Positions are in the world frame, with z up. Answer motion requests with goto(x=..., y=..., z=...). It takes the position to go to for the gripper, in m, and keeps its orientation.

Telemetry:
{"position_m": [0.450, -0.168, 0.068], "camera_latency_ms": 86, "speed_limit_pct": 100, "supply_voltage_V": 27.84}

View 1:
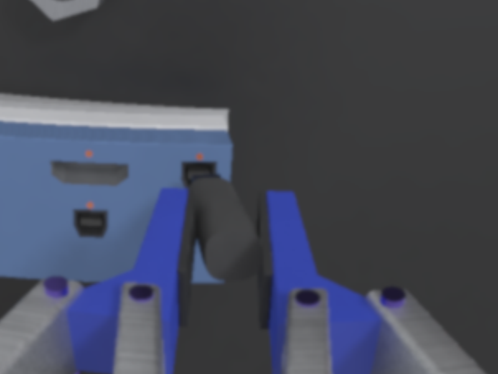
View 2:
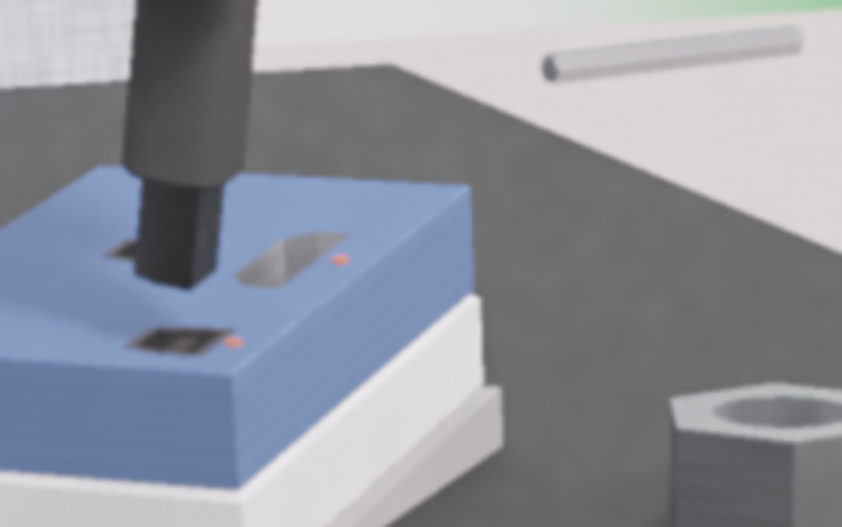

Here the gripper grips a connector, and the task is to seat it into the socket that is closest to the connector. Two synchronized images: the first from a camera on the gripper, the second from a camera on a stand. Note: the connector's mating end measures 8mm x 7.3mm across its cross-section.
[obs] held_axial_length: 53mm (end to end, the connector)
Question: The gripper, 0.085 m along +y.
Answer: goto(x=0.450, y=-0.083, z=0.068)
